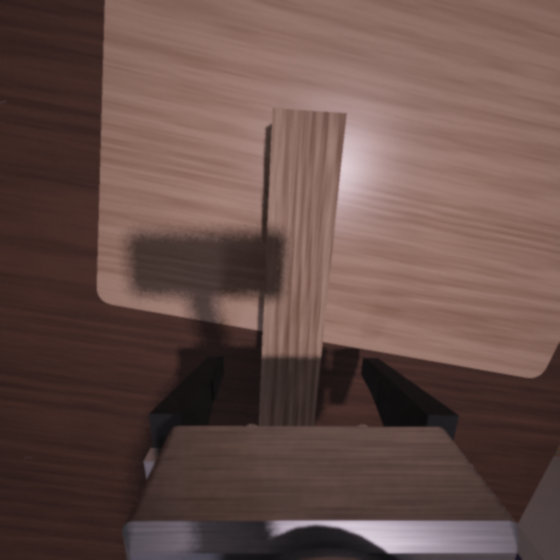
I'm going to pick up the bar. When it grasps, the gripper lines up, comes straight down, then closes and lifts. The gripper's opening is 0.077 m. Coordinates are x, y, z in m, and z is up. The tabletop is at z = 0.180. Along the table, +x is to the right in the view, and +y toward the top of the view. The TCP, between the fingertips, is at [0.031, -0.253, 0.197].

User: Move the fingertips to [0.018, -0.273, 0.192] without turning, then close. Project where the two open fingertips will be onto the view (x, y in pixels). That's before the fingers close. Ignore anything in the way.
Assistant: [205, 389] and [334, 390]

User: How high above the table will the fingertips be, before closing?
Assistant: 0.012 m

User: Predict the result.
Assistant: It's held firmly, and lifts cleanly.

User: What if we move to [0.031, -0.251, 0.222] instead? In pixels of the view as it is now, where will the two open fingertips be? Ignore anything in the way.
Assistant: [213, 389] and [378, 390]

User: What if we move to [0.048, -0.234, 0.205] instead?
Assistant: [253, 340] and [402, 341]

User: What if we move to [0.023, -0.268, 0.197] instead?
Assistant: [212, 387] and [346, 388]

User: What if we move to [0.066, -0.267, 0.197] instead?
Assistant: [286, 385] and [420, 386]

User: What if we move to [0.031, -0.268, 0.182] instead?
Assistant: [229, 372] and [351, 372]
